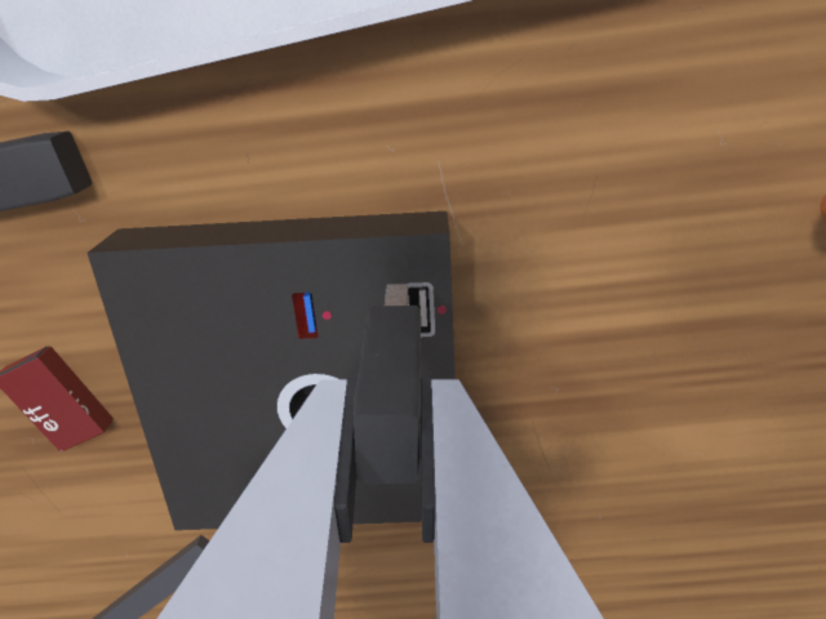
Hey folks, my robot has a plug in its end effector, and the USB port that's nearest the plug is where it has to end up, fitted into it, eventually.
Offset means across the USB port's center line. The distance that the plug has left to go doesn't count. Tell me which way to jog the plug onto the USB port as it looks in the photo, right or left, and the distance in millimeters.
Right, 5.0 millimeters

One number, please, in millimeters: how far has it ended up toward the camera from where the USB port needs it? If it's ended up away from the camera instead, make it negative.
+5.5 mm

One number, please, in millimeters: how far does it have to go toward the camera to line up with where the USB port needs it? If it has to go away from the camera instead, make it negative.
-5.5 mm

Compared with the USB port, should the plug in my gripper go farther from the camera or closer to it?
It should go farther from the camera.

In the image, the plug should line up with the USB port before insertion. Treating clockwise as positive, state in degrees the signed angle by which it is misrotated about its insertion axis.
+3°

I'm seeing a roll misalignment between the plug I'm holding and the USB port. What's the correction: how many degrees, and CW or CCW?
3° CCW

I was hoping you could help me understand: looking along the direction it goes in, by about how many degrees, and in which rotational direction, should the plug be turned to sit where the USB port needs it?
3° counterclockwise
